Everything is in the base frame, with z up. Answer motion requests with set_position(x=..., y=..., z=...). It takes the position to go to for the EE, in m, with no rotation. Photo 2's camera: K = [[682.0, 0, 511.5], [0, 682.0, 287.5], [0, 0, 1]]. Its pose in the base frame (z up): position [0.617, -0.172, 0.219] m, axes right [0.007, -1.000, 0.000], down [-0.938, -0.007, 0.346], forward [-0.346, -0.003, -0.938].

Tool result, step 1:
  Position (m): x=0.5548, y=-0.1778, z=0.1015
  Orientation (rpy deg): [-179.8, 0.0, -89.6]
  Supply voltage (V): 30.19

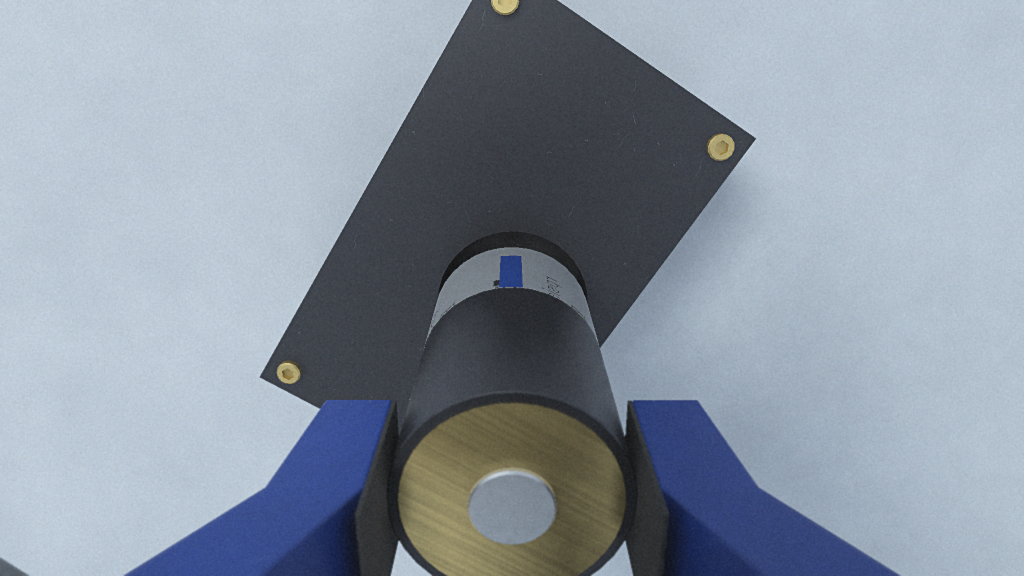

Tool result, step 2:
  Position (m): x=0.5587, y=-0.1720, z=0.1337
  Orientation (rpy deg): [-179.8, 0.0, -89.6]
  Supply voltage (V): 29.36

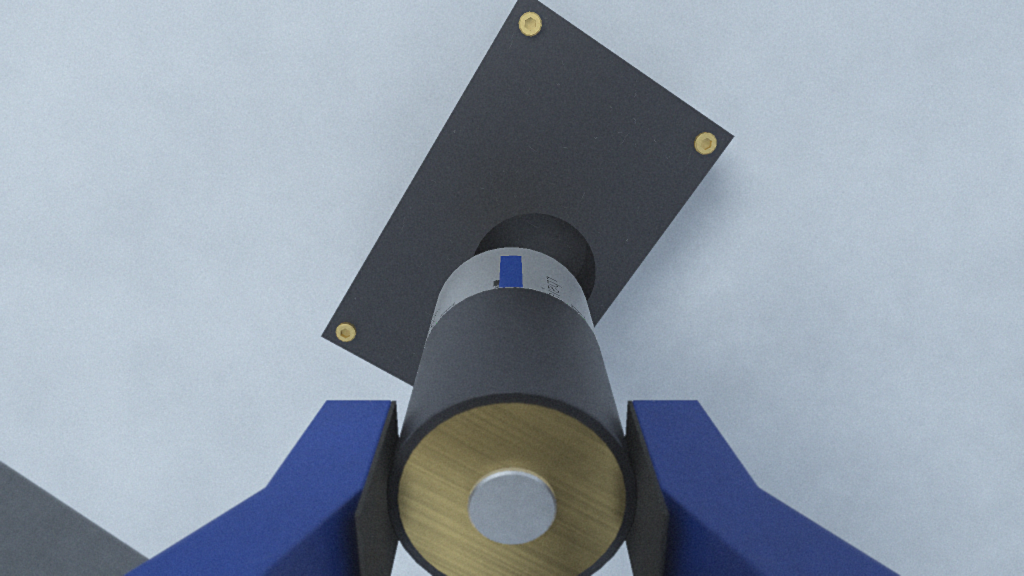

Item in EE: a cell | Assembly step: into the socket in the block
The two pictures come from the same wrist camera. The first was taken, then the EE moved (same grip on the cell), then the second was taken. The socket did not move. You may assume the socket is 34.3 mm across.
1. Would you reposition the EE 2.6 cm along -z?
set_position(x=0.5587, y=-0.1720, z=0.1077)
